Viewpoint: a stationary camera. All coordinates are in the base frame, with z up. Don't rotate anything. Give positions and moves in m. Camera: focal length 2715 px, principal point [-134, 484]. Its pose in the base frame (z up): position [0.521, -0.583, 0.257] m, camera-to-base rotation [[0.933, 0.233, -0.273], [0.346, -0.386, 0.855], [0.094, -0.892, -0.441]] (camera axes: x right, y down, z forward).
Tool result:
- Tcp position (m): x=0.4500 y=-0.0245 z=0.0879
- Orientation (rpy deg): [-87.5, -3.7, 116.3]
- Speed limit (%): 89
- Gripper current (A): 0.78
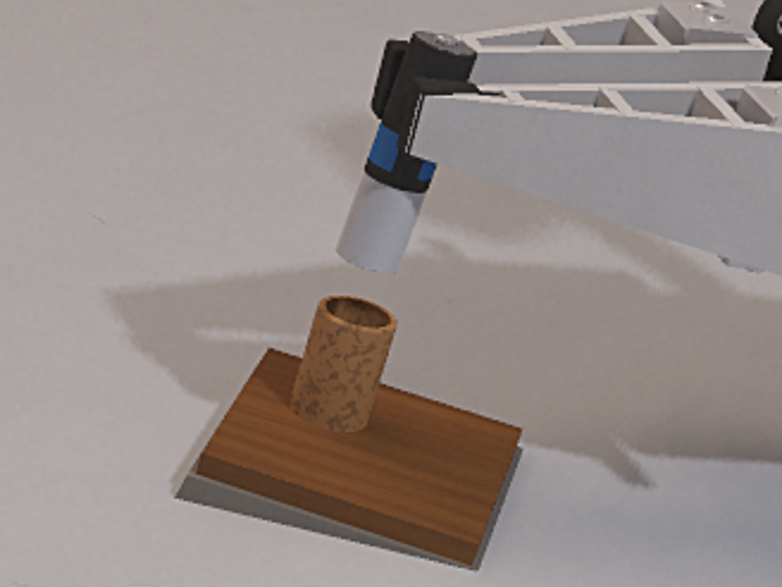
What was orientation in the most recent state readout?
[-87.5, -3.7, 116.3]
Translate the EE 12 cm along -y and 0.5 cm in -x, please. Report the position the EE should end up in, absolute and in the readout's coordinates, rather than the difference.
x=0.4450 y=-0.1445 z=0.0879
